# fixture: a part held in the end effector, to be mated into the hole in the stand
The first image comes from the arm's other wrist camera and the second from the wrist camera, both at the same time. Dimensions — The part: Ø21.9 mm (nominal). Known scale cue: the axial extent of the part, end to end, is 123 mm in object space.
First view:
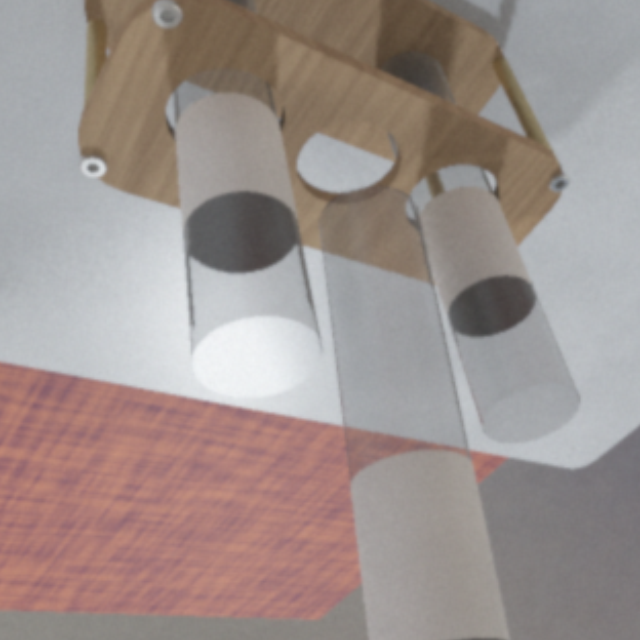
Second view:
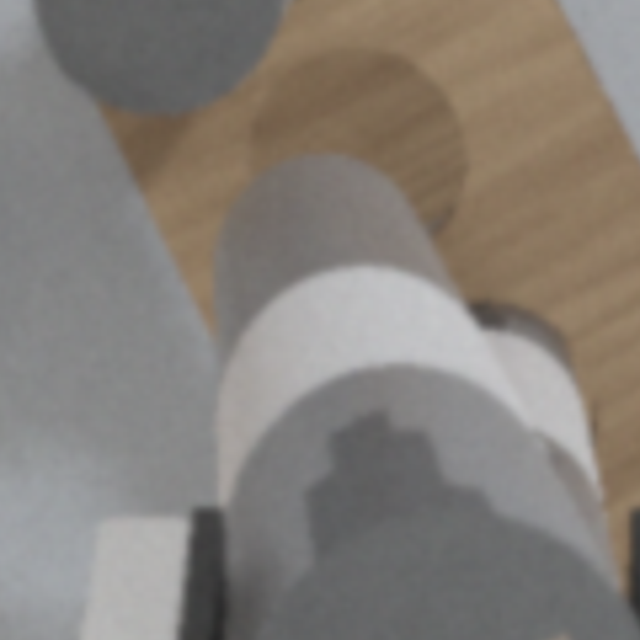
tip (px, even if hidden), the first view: (368,217)
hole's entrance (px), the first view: (350,164)
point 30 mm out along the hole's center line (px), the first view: (373,251)
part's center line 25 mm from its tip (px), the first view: (384,310)
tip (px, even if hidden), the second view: (319,261)
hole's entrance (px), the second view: (355,160)
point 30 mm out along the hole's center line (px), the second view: (345,221)
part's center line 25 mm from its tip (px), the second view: (333,314)
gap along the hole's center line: 25.1 mm
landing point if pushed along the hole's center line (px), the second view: (330,206)
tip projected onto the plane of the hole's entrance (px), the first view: (349,144)
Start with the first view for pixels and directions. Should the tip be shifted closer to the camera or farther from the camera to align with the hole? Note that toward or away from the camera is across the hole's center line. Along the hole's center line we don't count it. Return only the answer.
farther
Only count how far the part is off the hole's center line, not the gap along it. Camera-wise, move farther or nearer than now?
Farther
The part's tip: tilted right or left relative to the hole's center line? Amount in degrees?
4 deg right
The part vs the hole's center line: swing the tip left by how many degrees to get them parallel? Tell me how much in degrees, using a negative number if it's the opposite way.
4
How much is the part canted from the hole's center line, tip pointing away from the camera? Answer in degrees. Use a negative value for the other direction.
-5
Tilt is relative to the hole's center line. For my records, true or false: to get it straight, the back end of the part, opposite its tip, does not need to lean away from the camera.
True
